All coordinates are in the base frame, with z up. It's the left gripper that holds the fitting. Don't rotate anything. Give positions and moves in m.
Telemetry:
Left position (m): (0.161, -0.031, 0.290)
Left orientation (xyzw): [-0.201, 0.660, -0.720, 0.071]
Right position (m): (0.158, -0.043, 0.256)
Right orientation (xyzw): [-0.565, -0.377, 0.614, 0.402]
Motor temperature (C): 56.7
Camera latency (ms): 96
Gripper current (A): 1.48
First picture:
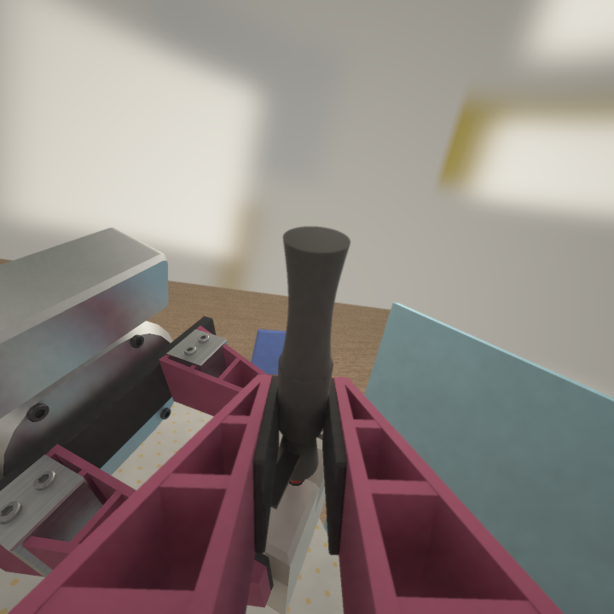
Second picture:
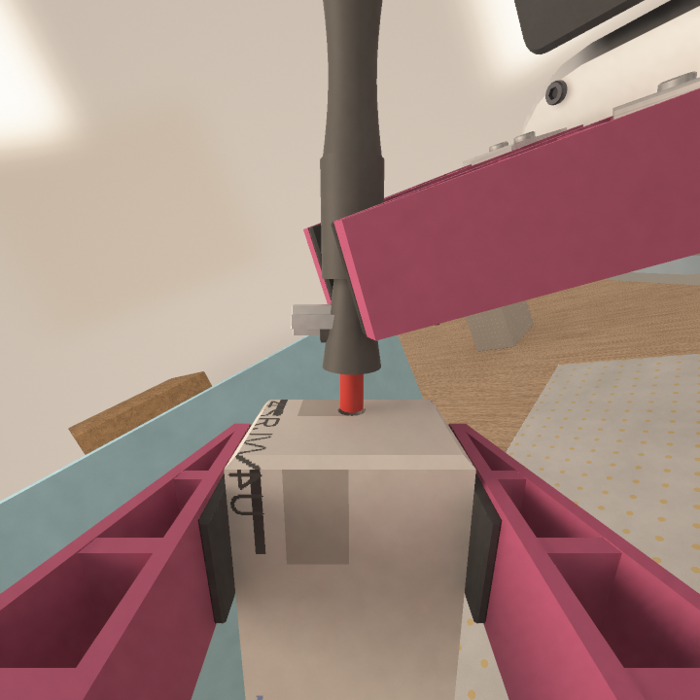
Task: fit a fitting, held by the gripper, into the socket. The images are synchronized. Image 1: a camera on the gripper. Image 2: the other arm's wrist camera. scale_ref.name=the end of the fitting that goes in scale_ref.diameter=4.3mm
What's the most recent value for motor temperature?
56.7 C

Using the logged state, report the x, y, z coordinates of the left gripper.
(0.161, -0.031, 0.290)
